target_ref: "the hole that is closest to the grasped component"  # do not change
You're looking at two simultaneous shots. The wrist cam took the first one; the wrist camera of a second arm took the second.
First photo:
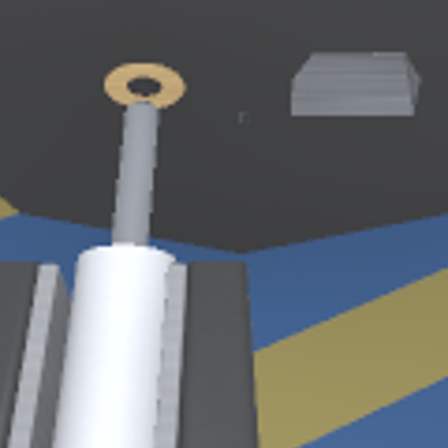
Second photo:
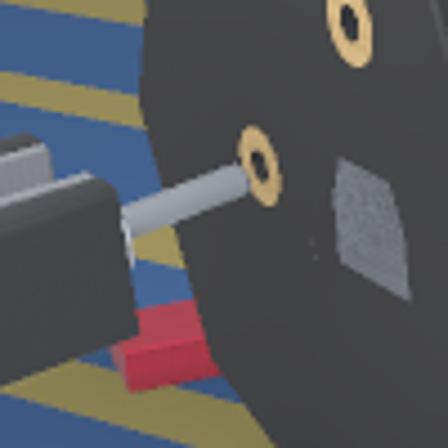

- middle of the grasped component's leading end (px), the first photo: (143, 106)
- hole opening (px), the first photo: (144, 86)
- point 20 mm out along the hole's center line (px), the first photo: (127, 250)
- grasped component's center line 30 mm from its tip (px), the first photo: (114, 391)
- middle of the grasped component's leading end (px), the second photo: (244, 177)
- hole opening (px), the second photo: (260, 166)
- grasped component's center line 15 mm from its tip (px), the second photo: (134, 220)
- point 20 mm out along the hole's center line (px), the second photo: (110, 208)
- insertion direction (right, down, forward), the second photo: [0.83, -0.23, 0.50]
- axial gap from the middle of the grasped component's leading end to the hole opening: 2.2 mm
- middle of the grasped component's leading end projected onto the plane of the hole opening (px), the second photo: (260, 172)
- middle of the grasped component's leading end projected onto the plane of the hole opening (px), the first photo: (144, 90)
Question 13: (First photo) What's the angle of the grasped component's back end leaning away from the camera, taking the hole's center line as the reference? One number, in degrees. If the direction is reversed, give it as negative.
+6
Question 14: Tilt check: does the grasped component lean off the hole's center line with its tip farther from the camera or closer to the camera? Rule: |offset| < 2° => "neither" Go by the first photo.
closer
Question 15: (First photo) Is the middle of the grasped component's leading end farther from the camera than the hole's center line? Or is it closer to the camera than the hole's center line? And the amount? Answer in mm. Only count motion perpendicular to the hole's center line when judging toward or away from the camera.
farther, 0.9 mm
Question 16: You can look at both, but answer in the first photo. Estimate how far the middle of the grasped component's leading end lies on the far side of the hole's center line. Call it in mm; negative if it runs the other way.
+0.9
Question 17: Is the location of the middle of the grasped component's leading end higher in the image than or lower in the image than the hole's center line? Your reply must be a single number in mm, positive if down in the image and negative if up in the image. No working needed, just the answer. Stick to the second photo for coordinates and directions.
+0.8
